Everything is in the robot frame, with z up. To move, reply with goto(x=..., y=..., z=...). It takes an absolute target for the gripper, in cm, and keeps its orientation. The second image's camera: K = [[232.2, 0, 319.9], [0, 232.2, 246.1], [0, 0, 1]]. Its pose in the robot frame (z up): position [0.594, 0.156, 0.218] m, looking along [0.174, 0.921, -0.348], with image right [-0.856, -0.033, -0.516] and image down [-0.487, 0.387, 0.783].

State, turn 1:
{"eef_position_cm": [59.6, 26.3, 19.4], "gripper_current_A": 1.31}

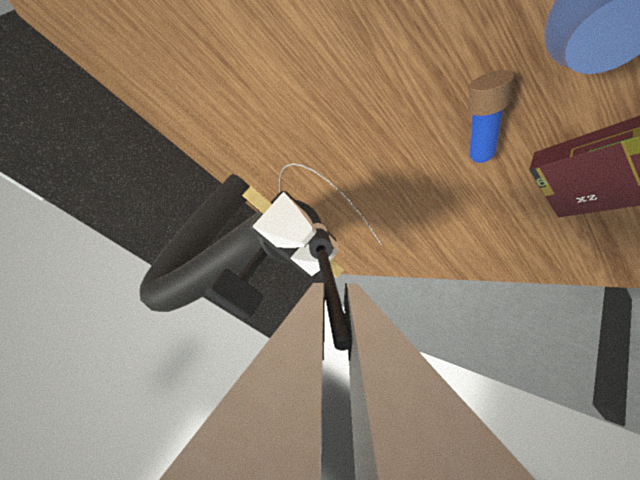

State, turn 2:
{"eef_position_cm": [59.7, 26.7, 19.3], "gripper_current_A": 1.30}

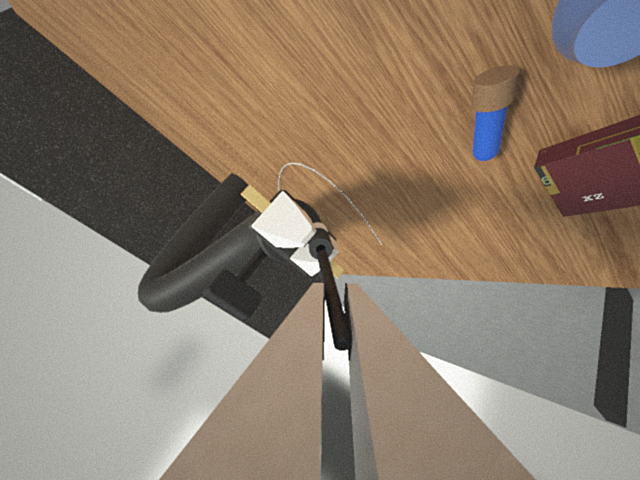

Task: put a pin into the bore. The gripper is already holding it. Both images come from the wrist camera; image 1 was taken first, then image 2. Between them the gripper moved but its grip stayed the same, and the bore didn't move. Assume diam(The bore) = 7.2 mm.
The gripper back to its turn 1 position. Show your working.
Now at [59.7, 26.7, 19.3]
Move by [-0.1, -0.4, 0.1]
x: 59.7 - 0.1 = 59.6
y: 26.7 - 0.4 = 26.3
z: 19.3 + 0.1 = 19.4
=> goto(x=59.6, y=26.3, z=19.4)
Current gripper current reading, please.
1.30 A
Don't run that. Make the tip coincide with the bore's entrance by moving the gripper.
goto(x=60.0, y=27.2, z=18.9)
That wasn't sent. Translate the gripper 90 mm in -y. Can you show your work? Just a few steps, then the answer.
Now at [59.7, 26.7, 19.3]
Move by [0.0, -9.0, 0.0]
x: 59.7 + 0.0 = 59.7
y: 26.7 - 9.0 = 17.7
z: 19.3 + 0.0 = 19.3
=> goto(x=59.7, y=17.7, z=19.3)
